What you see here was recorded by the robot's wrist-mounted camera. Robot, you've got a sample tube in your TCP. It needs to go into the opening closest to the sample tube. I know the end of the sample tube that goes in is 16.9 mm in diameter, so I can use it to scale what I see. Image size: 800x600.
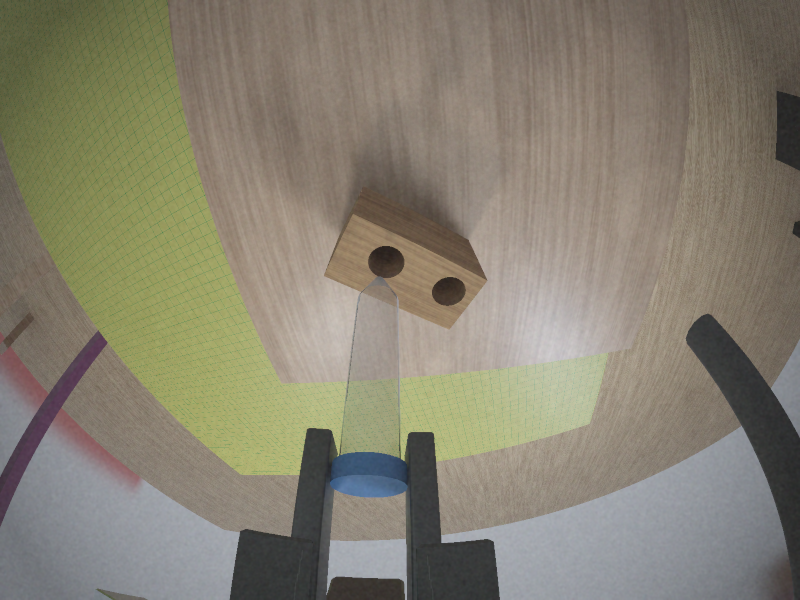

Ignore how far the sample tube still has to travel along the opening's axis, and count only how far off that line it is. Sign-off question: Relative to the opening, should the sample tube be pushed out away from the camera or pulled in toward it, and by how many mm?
In toward the camera, 1.3 mm

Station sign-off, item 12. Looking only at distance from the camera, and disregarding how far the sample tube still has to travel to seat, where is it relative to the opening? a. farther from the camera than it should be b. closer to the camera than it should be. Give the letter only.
a

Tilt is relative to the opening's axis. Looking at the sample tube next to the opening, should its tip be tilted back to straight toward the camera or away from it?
Its tip should be tilted back away from the camera.

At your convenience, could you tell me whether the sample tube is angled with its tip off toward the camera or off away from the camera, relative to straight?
Toward
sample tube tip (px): (379, 280)
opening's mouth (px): (386, 262)
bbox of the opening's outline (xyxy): [368, 245, 404, 278]
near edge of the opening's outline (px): (387, 245)
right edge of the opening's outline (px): (404, 263)
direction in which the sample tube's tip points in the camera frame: [0.00, -0.64, 0.77]
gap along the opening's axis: 15.0 mm
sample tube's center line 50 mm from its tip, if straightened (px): (372, 360)
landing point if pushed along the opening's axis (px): (380, 264)
